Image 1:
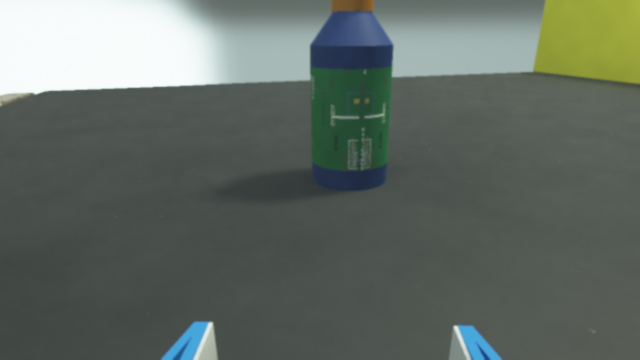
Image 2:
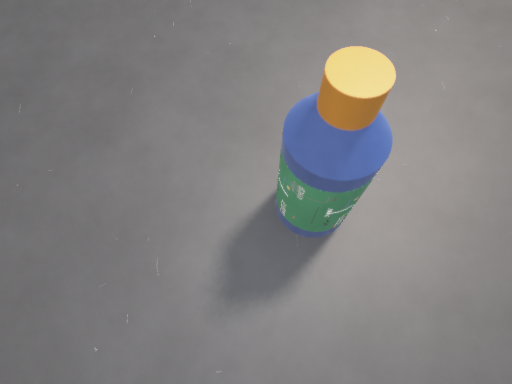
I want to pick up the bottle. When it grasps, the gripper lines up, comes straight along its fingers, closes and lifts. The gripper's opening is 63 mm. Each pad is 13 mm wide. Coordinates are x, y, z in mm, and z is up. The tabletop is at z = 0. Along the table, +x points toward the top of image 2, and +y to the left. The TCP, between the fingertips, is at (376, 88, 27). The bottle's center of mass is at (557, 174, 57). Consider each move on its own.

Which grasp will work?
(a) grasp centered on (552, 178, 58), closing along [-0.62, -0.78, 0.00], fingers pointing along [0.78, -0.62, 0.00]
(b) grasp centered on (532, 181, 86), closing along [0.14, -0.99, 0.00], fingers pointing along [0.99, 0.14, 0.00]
(a)

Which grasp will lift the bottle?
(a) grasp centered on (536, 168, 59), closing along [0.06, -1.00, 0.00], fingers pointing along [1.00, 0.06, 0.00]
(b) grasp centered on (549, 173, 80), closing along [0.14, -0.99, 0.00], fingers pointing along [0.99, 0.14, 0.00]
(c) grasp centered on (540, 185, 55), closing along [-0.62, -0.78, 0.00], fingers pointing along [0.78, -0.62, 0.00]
(b)

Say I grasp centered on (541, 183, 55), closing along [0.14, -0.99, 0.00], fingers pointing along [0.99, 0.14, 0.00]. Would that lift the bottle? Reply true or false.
false

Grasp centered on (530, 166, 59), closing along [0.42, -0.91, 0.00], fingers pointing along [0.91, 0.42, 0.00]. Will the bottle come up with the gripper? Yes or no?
No

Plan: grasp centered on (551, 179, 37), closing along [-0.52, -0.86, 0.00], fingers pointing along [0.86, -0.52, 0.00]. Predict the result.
It's held firmly, and lifts cleanly.

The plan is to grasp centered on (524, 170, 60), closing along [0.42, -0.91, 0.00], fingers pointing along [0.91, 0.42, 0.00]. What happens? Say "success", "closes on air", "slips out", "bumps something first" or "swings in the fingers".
closes on air

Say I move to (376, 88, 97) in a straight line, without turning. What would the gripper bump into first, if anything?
Nothing
